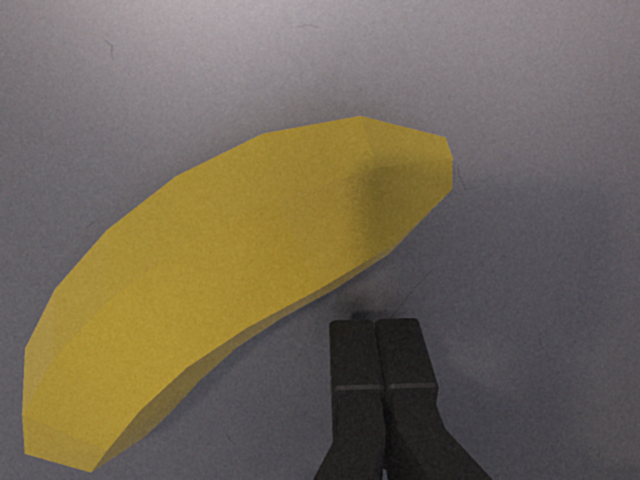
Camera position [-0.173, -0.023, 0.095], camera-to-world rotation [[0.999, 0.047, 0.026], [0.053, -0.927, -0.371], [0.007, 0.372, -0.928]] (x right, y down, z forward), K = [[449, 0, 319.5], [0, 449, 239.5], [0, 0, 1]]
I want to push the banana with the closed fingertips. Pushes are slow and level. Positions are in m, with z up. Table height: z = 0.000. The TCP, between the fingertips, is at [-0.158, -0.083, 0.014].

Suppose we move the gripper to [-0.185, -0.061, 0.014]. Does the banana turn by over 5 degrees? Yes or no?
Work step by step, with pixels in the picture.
The push goes from [372, 360] to [244, 263].
In the picture, it goes mostly left.
The center of mass is at [190, 301].
The push's line passes above the center of mass.
Pushing left, above the center of mass, turns it counterclockwise.
Answer: Yes
